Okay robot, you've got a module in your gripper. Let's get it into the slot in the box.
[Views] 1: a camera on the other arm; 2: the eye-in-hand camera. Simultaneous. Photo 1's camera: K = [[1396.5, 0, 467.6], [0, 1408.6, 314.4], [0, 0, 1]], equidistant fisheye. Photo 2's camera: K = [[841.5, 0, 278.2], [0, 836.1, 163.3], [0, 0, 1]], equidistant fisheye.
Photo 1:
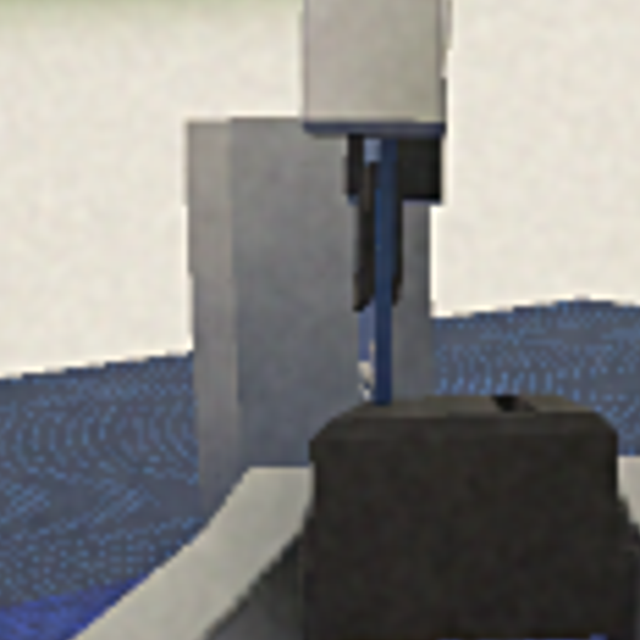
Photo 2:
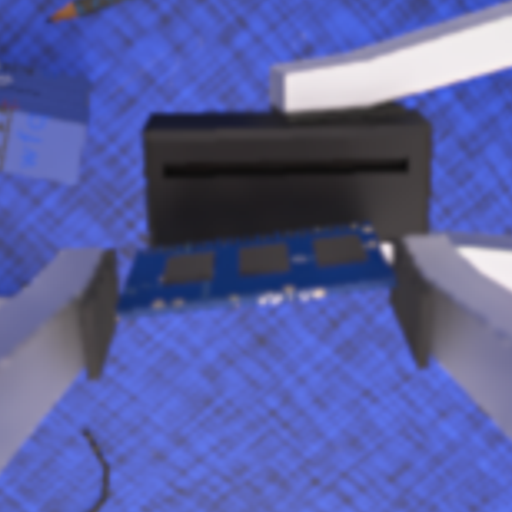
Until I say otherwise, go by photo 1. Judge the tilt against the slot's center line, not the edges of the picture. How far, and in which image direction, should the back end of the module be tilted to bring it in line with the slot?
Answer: 2.9° to the left

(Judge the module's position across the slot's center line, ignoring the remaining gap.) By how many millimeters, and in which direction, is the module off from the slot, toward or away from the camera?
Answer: 7 mm away from the camera

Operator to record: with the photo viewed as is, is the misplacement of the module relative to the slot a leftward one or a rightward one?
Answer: Leftward
